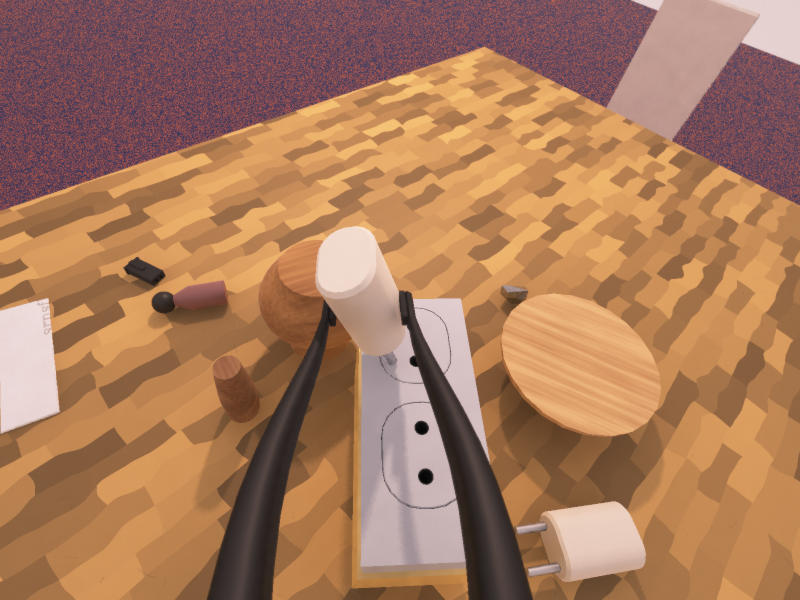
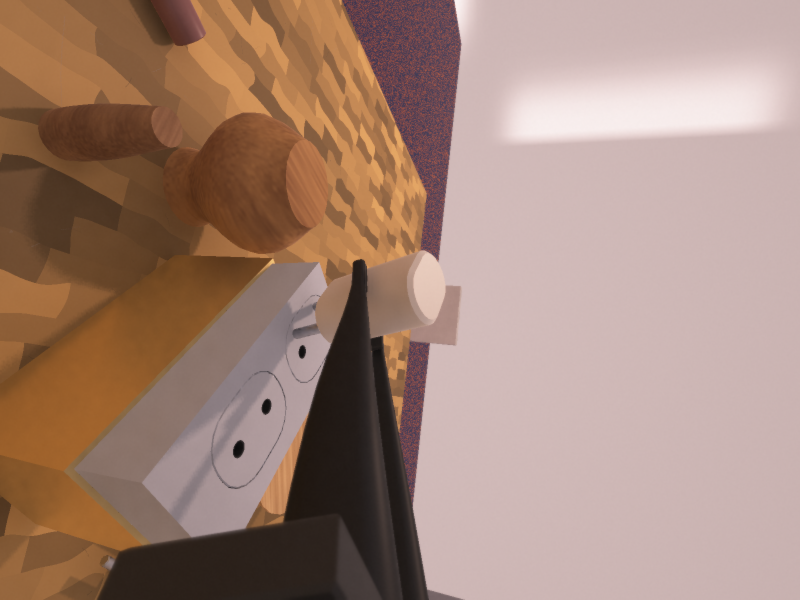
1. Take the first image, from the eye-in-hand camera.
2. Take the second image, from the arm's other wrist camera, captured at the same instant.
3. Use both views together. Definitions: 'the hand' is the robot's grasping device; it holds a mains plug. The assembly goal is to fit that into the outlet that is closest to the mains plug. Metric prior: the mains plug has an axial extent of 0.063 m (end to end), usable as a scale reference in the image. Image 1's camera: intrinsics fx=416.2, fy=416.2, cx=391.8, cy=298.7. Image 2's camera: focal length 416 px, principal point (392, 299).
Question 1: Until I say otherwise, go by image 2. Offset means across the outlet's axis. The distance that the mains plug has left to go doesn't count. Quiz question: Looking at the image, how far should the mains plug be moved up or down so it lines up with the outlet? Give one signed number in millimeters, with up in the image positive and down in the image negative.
-8 mm
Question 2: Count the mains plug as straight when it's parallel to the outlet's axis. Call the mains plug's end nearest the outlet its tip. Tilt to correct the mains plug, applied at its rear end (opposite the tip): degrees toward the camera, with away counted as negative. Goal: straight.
-12.8°
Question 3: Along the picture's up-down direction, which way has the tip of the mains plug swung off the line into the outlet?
Downward
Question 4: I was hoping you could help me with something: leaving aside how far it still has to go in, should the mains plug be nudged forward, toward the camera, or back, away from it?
back
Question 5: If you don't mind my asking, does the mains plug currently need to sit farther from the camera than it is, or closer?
farther
